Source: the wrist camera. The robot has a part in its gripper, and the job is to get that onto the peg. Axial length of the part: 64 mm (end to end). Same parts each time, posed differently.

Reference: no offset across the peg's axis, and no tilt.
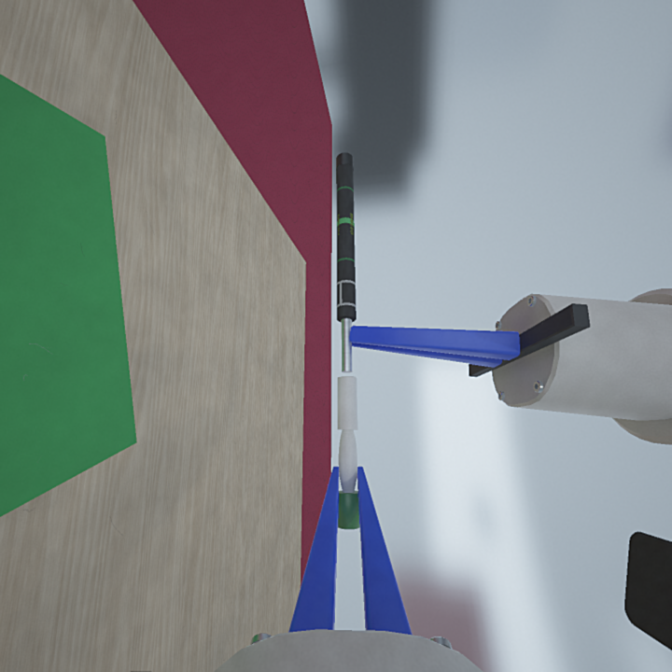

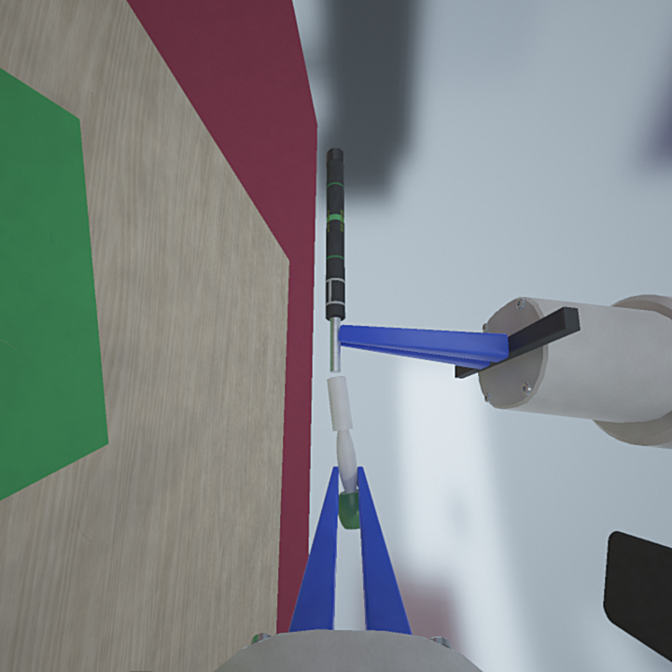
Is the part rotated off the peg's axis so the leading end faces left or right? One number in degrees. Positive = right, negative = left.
-7.1
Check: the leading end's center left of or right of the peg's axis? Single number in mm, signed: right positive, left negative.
0.5
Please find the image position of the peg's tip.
[335, 371]
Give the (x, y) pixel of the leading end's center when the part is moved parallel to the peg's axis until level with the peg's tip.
[336, 373]
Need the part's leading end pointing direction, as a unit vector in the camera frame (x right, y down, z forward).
[-0.13, -0.95, 0.28]

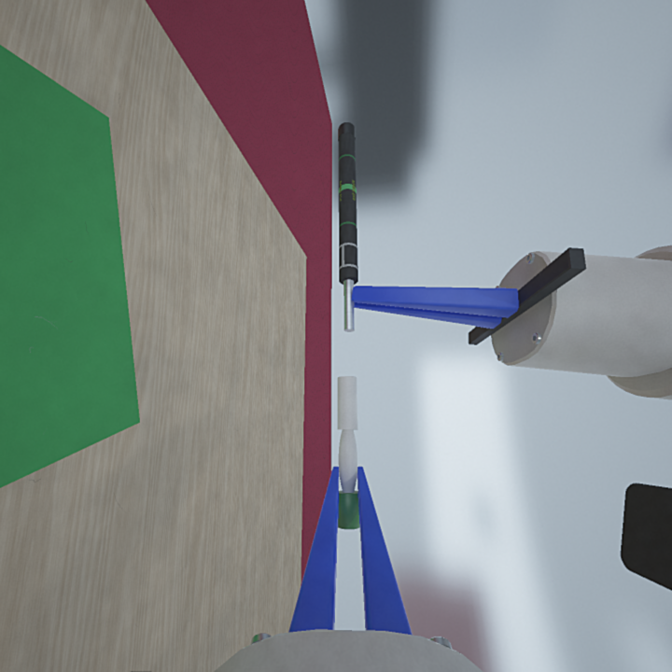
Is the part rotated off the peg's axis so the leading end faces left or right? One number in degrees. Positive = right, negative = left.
0.0
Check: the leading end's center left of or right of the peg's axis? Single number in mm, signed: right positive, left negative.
-1.4
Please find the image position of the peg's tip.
[349, 330]
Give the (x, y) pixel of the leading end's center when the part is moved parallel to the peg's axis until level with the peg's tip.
[346, 332]
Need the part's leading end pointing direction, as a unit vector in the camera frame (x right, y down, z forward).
[0.00, -0.95, 0.30]

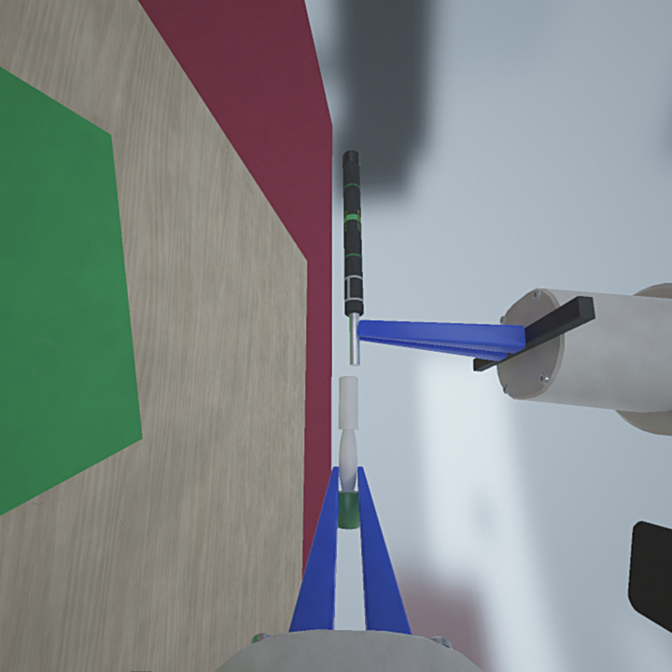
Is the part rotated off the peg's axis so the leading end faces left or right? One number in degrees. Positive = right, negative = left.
1.0
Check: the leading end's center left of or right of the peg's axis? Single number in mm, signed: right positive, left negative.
-3.3
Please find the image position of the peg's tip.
[355, 365]
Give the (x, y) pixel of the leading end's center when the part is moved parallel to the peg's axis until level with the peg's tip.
[348, 364]
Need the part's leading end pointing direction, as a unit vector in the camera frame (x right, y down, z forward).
[0.02, -0.95, 0.32]

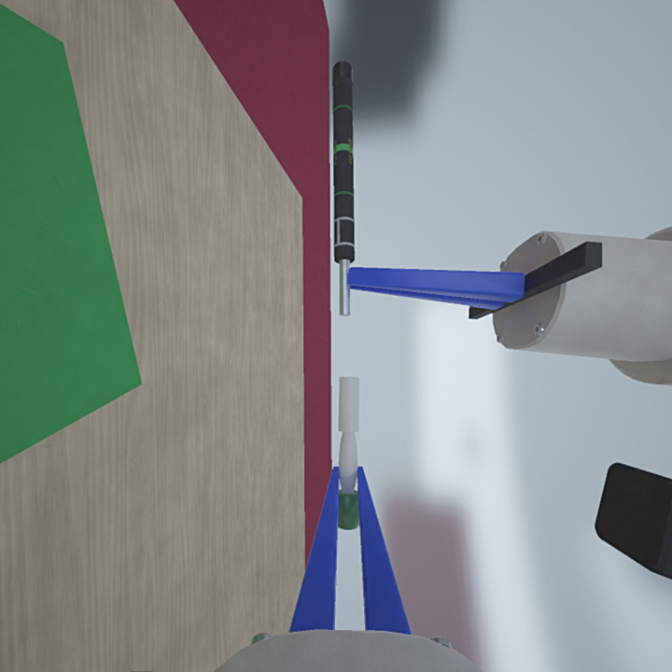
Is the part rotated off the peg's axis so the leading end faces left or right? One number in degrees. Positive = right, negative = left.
1.6
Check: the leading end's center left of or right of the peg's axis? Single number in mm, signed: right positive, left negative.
1.8
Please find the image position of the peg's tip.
[345, 315]
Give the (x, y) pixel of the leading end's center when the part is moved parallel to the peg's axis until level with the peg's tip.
[348, 315]
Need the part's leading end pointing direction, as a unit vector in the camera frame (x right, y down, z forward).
[0.02, -0.99, 0.16]

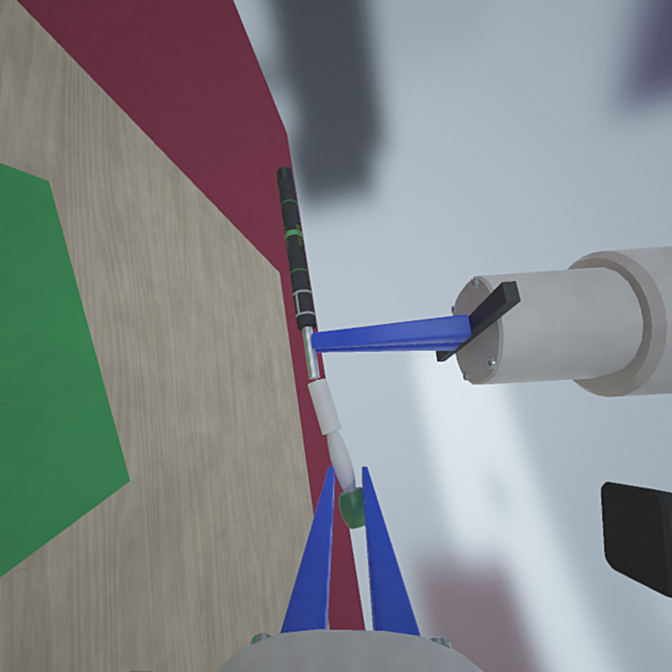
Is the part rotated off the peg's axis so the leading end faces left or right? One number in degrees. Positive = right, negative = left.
-8.5
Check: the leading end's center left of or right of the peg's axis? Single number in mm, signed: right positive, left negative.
1.1
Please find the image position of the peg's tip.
[314, 377]
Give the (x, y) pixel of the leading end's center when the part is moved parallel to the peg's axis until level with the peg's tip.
[316, 375]
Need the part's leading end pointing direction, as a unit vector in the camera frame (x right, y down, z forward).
[-0.31, -0.90, 0.29]

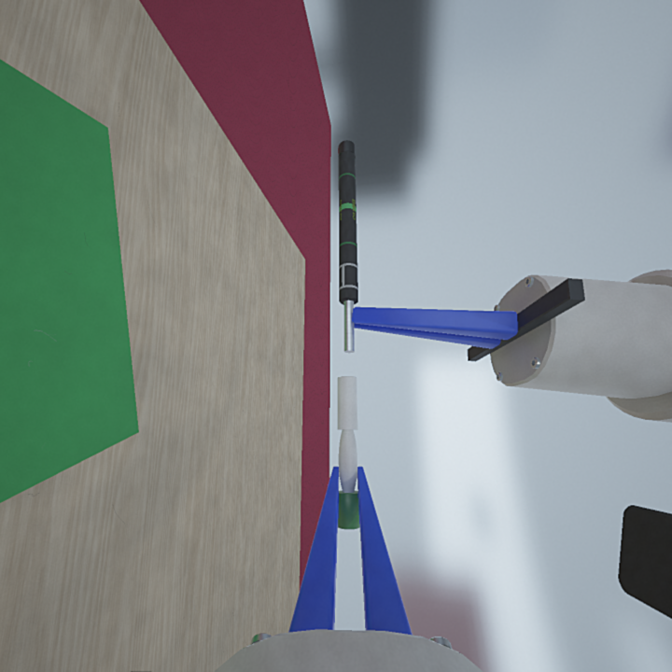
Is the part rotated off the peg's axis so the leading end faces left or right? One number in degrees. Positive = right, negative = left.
0.0
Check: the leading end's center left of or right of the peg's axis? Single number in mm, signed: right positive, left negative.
-1.4
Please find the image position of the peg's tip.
[349, 351]
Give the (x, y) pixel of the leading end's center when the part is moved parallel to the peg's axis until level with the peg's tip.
[346, 351]
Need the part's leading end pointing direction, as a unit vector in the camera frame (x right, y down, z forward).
[0.00, -0.95, 0.30]
